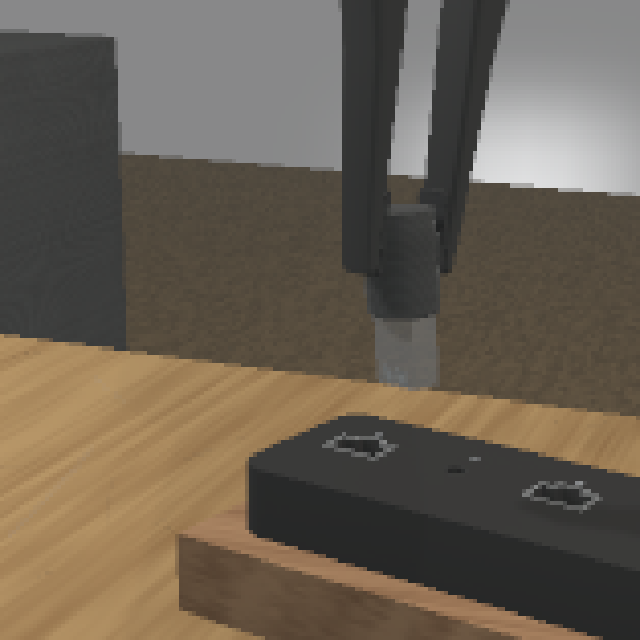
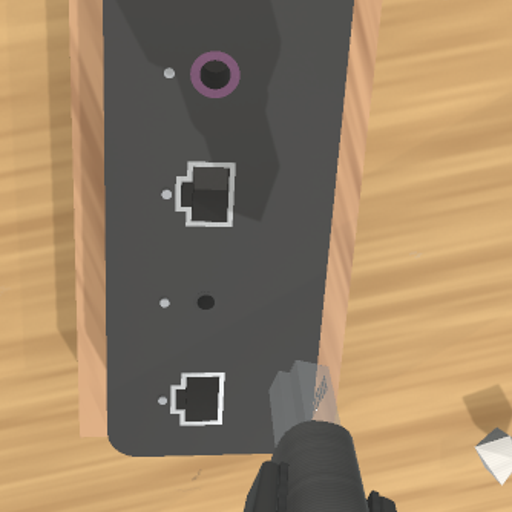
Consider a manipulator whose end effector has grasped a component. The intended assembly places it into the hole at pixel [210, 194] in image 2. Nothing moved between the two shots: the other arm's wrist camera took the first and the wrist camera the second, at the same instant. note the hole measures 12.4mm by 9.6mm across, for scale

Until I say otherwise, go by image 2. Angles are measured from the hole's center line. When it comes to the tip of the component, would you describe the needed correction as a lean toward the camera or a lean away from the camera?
Away
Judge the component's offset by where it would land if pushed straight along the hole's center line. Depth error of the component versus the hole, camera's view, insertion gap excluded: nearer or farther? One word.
farther
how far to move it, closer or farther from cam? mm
closer, 29.5 mm
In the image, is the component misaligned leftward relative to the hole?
No
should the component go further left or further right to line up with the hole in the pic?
further left
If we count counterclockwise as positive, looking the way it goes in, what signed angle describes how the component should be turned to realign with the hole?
17.0°
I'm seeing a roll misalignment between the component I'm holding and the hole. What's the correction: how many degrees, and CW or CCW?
17.0° CCW
